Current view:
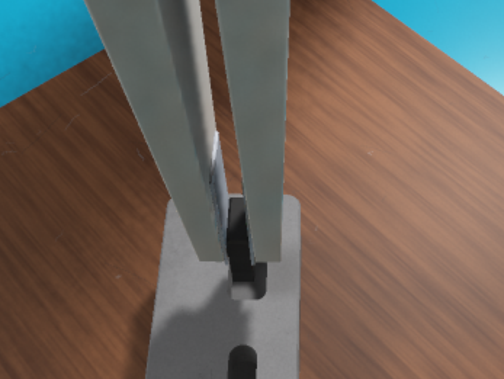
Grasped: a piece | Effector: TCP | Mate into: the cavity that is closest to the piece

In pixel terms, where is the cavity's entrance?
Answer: (247, 270)

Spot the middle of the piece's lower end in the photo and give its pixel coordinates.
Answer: (244, 260)

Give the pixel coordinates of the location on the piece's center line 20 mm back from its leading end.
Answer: (239, 220)

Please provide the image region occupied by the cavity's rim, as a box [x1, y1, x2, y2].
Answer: [226, 241, 268, 300]

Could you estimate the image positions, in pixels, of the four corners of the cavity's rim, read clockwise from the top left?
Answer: (230, 241), (268, 242), (265, 300), (226, 299)

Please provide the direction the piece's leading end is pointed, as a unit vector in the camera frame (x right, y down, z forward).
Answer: [0.00, 0.47, 0.88]

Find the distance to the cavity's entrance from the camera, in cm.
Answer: 20.3 cm

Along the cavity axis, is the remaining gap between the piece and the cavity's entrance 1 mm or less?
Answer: no

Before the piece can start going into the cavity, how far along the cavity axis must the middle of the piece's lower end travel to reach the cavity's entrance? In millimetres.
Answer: 8.8 mm

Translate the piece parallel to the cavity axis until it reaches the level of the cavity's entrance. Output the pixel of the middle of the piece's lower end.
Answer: (247, 276)

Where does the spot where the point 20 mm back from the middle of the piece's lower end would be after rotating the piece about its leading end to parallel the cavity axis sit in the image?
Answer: (239, 220)

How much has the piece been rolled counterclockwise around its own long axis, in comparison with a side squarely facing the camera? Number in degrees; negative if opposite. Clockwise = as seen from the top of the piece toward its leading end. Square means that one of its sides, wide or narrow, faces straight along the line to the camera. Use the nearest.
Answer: -10

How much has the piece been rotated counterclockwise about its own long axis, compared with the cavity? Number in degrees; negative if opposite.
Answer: 0

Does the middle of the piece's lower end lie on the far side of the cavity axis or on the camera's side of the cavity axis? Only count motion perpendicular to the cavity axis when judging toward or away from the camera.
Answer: camera's side

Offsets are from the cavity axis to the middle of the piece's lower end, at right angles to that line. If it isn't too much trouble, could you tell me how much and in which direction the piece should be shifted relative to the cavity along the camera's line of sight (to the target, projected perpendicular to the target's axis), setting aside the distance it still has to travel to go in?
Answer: 2.0 mm away from the camera

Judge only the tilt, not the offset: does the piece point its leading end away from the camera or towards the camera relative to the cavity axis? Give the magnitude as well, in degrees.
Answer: 0°

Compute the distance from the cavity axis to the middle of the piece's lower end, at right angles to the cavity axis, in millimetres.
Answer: 2.1 mm
